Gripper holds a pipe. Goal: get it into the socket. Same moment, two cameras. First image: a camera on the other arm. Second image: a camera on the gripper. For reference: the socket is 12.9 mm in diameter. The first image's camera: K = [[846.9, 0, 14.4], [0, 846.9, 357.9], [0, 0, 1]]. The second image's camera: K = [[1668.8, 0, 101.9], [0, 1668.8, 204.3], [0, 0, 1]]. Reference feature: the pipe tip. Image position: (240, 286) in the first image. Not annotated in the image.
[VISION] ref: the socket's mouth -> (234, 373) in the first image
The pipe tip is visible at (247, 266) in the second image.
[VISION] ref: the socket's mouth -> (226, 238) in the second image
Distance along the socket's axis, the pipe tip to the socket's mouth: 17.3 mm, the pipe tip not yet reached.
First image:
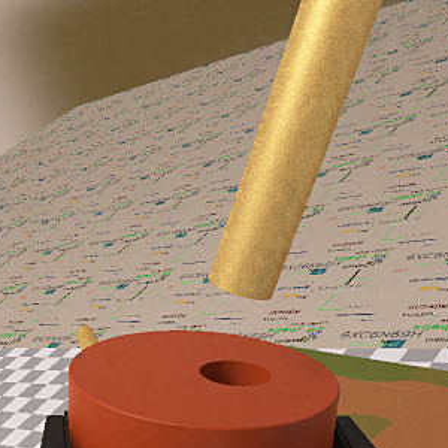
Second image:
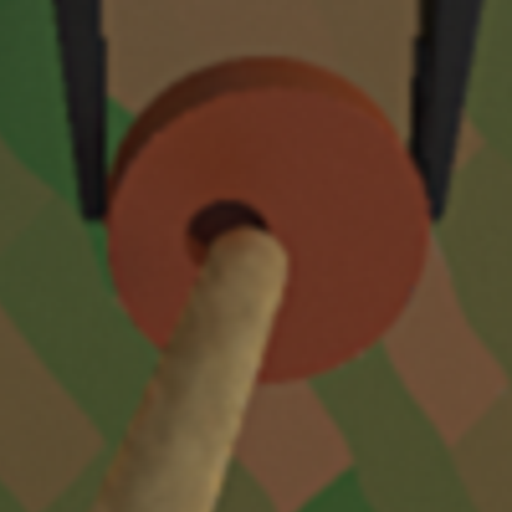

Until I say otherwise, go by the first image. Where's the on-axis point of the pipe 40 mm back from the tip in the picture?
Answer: (325, 46)

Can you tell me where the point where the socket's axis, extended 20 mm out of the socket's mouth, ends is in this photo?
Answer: (244, 266)

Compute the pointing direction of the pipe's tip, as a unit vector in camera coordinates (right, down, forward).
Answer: [-0.22, 0.89, 0.41]

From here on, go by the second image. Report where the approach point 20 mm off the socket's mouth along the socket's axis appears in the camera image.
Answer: (238, 296)

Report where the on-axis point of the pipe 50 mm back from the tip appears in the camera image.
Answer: (188, 418)

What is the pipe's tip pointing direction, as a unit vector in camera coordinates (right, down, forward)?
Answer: [0.21, -0.31, 0.93]

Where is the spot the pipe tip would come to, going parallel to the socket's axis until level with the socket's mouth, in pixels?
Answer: (236, 218)

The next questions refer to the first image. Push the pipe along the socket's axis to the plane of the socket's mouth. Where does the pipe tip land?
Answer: (231, 379)

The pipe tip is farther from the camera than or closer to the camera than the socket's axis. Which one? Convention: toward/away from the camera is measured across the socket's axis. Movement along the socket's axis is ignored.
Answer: Closer

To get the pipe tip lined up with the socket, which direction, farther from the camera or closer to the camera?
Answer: Farther
